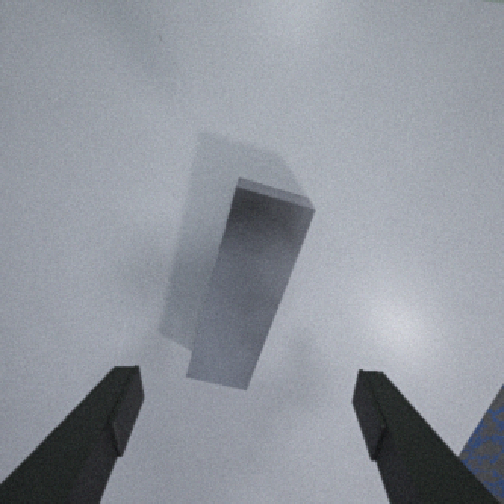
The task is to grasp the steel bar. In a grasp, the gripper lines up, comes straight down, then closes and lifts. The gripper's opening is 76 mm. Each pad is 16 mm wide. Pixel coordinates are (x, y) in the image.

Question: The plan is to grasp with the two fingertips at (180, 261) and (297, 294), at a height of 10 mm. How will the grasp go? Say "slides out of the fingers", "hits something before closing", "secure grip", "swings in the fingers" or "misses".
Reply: secure grip
